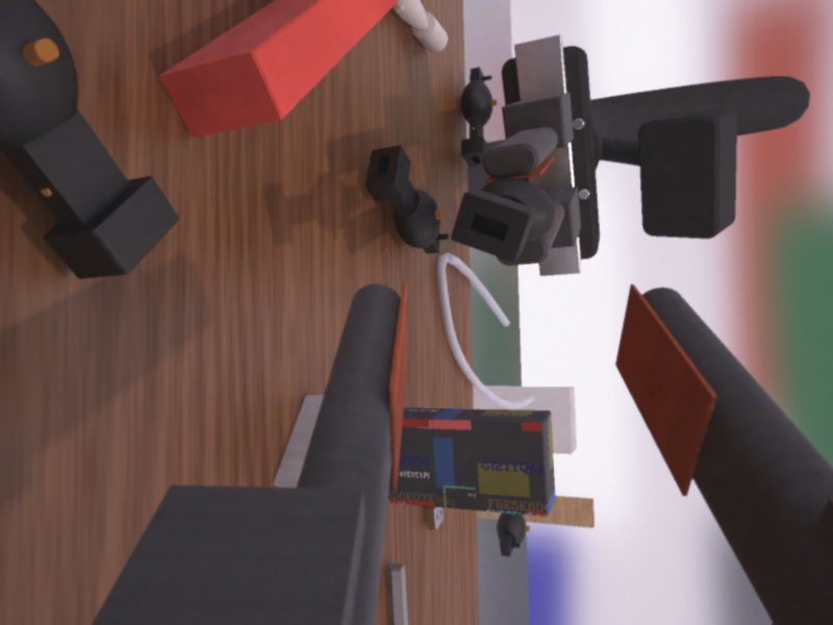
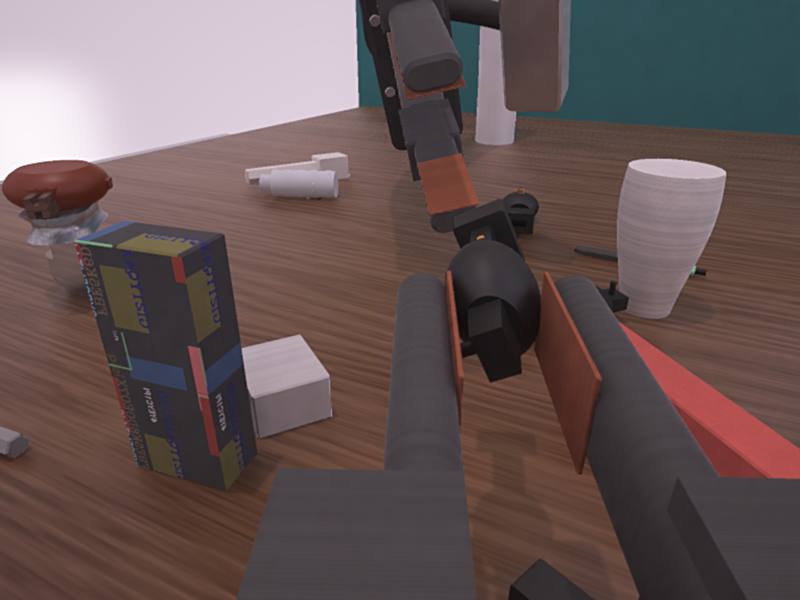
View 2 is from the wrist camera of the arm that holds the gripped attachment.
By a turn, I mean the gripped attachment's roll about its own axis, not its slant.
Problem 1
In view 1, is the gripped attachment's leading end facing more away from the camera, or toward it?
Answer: toward
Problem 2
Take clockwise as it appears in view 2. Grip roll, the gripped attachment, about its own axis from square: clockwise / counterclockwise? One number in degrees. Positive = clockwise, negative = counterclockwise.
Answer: -25
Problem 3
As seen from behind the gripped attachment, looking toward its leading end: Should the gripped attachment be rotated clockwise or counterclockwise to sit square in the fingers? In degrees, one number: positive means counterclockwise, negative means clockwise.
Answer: -25
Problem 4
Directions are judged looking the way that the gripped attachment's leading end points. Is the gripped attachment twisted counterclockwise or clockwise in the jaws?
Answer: counterclockwise
